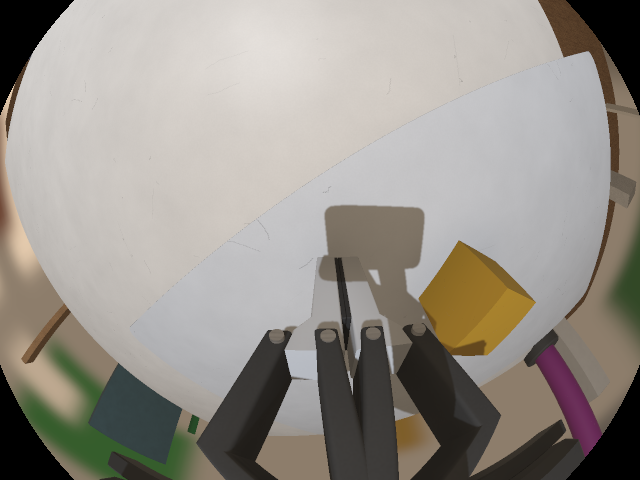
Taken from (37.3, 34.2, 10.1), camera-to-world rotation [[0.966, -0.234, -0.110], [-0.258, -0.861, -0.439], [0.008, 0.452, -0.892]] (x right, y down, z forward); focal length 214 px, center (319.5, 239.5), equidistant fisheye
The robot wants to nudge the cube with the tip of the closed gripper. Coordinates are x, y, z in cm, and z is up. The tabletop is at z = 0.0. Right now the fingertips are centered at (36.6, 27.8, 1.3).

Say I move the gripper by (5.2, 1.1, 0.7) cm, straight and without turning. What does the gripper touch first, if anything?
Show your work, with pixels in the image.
Path of the gripper's tip: (337, 274) to (438, 237)
Height above the table: 1.3 cm to 2.0 cm
Nothing is in the way.
Answer: Nothing

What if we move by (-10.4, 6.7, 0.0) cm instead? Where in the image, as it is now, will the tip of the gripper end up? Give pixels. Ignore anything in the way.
(131, 211)

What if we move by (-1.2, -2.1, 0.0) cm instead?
(324, 306)
